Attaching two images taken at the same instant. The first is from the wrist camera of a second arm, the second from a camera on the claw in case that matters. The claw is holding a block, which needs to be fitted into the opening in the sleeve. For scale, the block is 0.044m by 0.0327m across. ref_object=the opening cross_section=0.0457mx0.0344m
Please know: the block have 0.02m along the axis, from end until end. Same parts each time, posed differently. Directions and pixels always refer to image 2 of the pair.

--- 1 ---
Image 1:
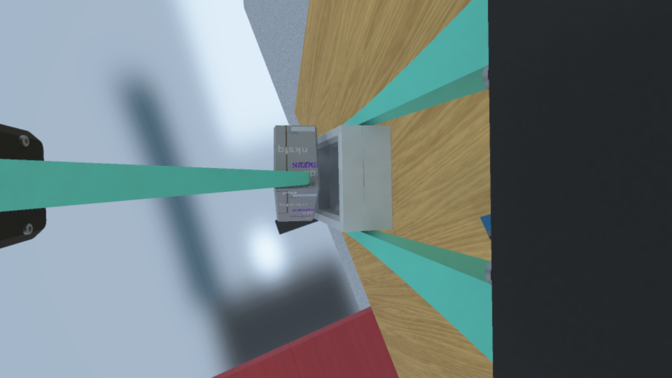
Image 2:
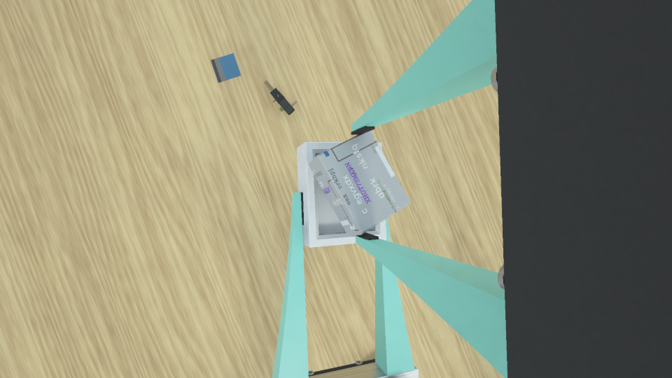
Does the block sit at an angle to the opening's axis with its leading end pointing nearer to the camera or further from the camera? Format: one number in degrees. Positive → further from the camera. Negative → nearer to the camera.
-1

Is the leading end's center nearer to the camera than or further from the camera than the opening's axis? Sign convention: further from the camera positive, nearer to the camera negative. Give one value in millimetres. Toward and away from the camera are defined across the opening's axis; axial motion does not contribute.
1

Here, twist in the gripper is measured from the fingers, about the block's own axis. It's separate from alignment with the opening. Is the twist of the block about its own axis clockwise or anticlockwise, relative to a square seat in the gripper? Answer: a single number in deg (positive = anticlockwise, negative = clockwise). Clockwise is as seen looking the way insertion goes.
25

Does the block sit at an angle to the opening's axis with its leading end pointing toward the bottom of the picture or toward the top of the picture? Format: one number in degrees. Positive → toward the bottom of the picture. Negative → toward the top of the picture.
8
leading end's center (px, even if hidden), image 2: (352, 186)

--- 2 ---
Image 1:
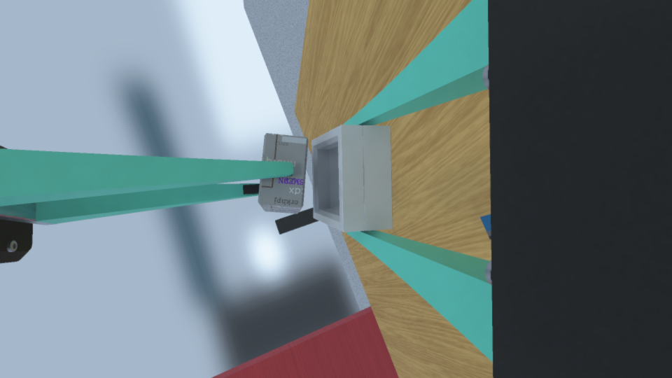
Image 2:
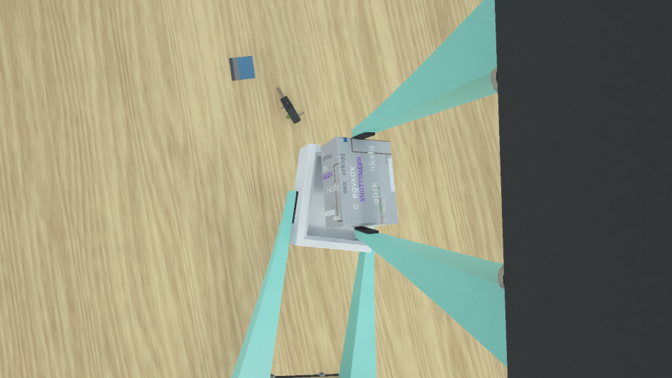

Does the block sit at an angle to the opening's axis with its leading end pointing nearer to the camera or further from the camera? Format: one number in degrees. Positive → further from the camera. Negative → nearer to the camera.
-8

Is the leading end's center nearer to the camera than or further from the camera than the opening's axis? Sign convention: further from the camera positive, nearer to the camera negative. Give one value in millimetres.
1

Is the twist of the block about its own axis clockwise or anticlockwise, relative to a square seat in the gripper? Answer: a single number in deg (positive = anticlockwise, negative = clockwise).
-3

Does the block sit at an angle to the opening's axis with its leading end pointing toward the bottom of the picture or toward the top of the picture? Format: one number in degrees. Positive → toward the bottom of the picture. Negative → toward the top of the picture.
7
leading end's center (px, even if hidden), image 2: (349, 187)

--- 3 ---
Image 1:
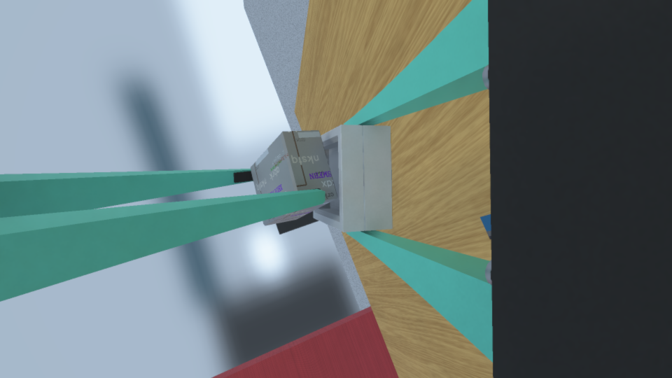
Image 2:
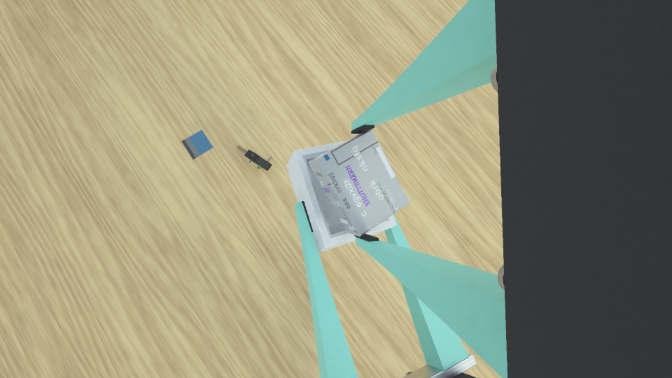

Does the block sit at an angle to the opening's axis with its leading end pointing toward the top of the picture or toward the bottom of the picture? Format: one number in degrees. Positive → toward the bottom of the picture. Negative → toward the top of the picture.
-19

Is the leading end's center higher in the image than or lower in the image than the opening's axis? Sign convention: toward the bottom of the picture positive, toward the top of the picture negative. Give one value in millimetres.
0

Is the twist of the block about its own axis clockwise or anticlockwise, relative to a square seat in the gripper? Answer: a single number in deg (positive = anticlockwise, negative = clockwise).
28

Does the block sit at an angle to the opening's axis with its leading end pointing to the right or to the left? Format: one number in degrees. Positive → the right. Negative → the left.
-1
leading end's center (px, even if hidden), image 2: (351, 182)
